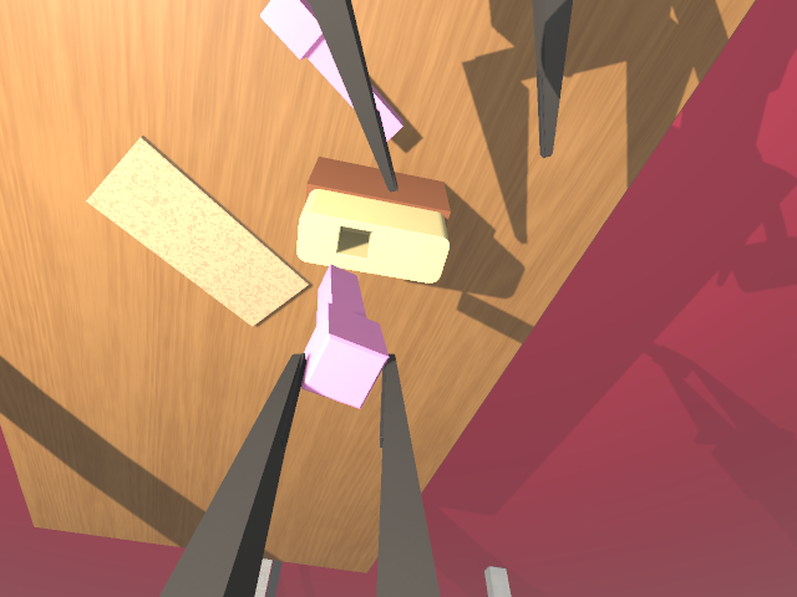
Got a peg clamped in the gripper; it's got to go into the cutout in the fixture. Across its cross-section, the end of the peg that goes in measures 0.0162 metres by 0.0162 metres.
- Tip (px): [337, 282]
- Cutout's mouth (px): [354, 243]
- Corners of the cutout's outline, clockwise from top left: [341, 227], [372, 232], [367, 258], [337, 253]
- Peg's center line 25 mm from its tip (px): [338, 297]
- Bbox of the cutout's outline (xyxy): [337, 227, 372, 258]
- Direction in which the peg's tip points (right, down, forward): [-0.16, -0.34, 0.93]
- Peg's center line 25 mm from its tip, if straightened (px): [332, 309]
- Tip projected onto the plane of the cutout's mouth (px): [343, 254]
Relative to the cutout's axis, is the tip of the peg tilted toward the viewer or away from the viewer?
Away
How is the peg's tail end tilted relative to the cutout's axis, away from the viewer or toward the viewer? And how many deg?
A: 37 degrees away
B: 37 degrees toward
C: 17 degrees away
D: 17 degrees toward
D
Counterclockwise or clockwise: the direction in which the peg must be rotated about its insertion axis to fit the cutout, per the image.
counterclockwise
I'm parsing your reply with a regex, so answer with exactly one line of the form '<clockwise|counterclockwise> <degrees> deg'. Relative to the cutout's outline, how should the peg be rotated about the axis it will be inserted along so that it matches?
counterclockwise 17 deg
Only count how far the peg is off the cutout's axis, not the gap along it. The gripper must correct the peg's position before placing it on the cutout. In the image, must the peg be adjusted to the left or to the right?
To the right
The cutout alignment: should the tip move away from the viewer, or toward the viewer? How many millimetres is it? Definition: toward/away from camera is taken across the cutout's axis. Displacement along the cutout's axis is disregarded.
9 mm toward
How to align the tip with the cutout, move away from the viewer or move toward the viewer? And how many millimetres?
9 mm toward
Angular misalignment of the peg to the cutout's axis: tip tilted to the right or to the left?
Left
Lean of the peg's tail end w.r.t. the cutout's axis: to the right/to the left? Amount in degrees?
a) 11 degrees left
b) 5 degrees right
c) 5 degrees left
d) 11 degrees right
b
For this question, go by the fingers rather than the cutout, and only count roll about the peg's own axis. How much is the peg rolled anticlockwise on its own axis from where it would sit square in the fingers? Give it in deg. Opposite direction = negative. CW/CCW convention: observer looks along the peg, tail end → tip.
-27
